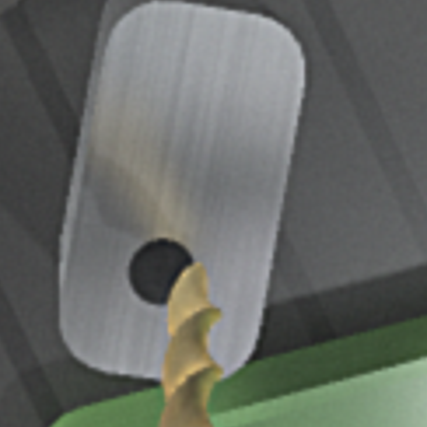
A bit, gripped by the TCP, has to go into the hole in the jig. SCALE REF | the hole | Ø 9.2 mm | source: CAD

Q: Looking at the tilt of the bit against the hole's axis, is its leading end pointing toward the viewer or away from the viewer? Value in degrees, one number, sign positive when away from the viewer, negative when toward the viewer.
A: 1
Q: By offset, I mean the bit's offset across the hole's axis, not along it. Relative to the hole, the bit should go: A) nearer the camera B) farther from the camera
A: A
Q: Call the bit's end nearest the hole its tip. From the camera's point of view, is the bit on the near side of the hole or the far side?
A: The far side.
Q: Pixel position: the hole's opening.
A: [161, 272]
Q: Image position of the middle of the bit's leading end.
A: [195, 288]
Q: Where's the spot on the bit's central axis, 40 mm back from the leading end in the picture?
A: [192, 421]
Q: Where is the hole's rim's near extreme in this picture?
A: [155, 239]
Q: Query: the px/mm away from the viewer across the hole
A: 7.3
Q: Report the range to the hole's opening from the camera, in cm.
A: 20.7 cm
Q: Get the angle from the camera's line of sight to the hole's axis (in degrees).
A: 19°
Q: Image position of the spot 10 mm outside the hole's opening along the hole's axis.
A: [166, 298]
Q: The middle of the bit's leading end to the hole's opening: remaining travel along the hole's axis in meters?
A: 0.004 m
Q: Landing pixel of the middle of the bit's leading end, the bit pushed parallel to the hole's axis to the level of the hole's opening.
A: [193, 277]
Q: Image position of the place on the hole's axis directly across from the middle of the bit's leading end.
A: [163, 283]
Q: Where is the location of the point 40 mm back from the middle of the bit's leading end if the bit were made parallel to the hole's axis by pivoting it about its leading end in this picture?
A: [227, 422]
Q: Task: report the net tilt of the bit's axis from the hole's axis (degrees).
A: 5°
